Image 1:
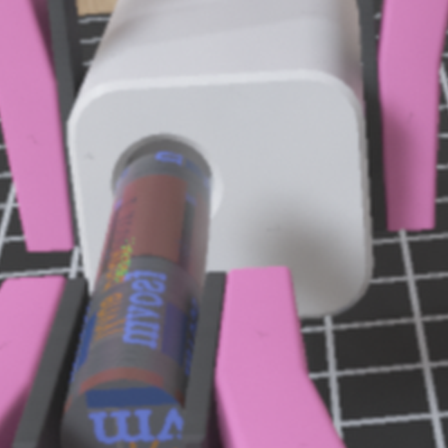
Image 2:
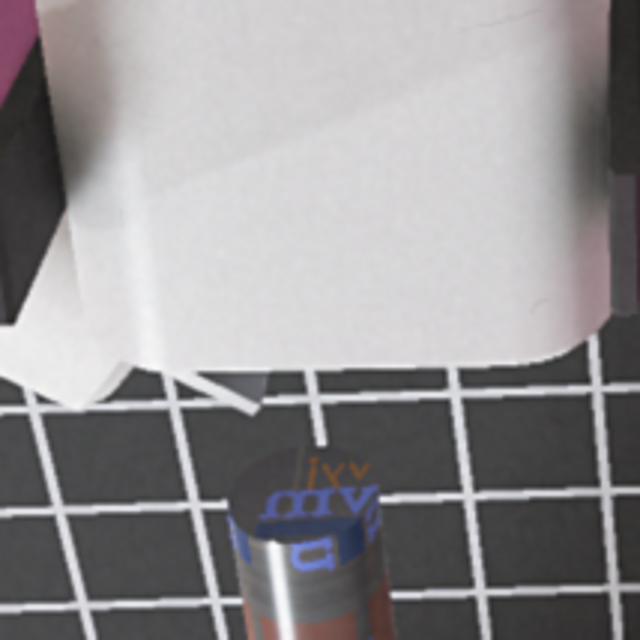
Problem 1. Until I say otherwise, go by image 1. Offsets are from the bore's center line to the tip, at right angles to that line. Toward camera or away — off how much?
5.7 mm toward the camera.

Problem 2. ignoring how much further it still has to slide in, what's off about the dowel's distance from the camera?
it's too close

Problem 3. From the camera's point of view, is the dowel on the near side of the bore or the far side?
The near side.

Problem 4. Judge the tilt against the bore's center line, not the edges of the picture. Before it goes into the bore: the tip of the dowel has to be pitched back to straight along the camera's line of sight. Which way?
Toward the lens
